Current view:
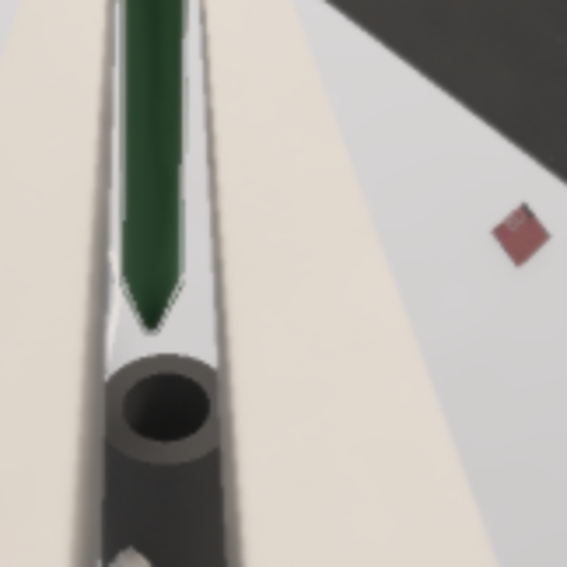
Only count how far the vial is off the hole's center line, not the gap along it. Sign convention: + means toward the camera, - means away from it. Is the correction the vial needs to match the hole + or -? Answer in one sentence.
The correction is +.

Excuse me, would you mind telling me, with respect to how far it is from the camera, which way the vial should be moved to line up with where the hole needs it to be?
Nearer the camera

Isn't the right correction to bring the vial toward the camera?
Yes

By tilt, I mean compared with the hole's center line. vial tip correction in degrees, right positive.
2

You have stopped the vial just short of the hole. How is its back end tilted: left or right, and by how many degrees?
Right, 2°

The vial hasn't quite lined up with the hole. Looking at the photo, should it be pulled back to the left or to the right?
It should be pulled back to the right.

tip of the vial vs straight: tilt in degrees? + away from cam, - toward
-2°
